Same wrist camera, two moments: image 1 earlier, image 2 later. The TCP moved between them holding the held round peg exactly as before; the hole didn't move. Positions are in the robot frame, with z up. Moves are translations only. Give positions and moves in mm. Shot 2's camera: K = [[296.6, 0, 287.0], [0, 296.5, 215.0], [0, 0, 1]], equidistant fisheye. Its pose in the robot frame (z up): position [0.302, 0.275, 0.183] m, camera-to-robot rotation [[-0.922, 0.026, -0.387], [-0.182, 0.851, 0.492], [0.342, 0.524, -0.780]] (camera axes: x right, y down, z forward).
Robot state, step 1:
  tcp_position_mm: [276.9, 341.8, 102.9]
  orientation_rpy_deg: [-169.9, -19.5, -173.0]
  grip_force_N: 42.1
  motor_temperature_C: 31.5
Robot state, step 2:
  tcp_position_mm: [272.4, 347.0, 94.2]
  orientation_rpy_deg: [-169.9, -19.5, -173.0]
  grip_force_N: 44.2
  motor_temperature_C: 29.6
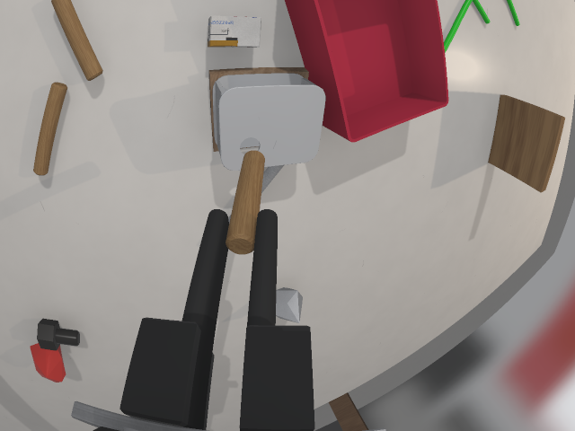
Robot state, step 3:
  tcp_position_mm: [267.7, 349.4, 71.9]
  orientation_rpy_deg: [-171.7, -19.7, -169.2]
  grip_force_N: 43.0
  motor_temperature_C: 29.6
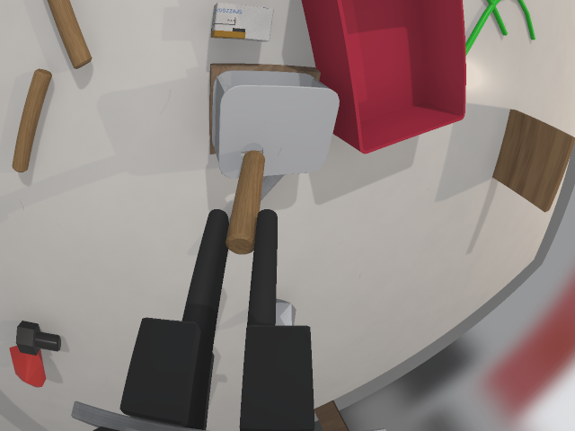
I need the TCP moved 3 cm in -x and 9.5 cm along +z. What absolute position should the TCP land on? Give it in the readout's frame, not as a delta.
[237.7, 349.4, 166.9]
